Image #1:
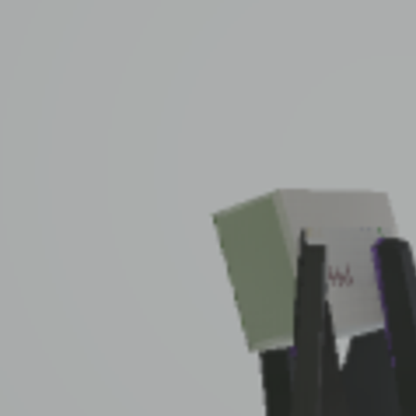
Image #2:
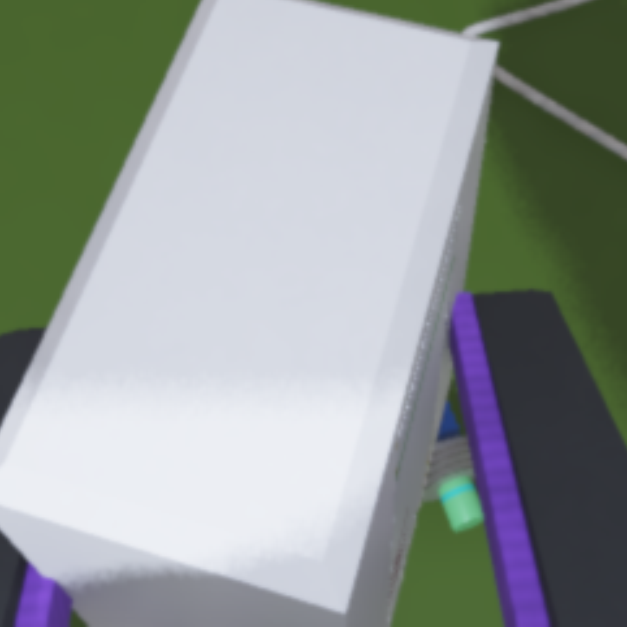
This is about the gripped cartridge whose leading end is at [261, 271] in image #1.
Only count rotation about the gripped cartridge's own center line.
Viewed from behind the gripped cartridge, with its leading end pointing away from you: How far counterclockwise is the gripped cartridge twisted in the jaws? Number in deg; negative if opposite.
-21
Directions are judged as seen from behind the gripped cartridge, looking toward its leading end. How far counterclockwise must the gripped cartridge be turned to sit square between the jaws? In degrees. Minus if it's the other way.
+21
